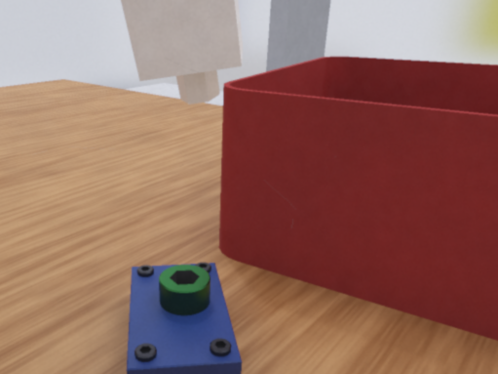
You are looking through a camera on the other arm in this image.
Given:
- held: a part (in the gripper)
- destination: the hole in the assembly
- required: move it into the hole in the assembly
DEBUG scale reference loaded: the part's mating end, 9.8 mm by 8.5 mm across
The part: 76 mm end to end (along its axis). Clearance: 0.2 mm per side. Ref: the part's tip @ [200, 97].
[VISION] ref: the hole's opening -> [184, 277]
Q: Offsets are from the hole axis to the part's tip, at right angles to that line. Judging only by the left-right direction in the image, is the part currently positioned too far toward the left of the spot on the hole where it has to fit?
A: No
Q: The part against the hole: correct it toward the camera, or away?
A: away
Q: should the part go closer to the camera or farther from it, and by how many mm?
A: farther from the camera, 17.8 mm
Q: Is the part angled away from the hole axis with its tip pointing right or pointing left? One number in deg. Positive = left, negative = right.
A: -10
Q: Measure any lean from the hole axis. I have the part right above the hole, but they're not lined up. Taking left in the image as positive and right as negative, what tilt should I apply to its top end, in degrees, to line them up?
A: -10°
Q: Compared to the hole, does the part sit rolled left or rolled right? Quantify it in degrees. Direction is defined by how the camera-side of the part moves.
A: left, 12°
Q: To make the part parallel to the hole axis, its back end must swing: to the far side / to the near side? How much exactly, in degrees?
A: far side, 7°
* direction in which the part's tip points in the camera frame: [0.17, 0.82, 0.55]
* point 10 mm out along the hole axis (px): [184, 251]
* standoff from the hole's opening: 62.5 mm
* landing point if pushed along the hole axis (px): [199, 308]
